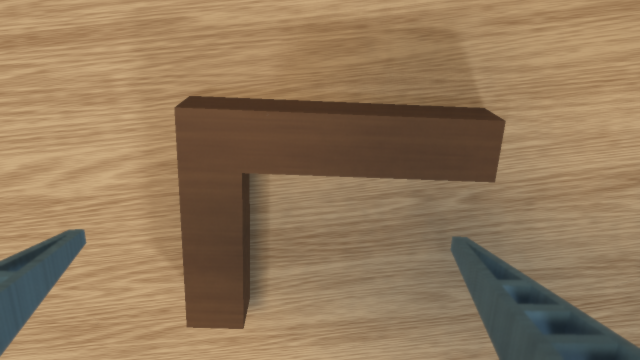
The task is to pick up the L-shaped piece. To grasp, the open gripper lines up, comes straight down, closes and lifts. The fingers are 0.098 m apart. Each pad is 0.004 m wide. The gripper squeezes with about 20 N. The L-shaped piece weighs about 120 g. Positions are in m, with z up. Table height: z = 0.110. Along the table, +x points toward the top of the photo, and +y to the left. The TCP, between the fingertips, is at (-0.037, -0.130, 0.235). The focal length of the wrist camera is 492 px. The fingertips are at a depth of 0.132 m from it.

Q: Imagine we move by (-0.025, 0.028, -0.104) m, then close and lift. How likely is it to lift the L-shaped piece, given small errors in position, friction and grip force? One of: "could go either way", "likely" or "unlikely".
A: likely

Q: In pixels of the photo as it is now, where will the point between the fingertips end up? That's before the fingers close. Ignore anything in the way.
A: (231, 189)

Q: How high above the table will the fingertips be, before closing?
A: 0.021 m

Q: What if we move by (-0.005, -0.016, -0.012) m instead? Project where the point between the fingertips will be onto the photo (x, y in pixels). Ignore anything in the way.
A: (328, 235)

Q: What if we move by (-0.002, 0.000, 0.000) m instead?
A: (270, 246)

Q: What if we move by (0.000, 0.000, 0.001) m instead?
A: (269, 241)
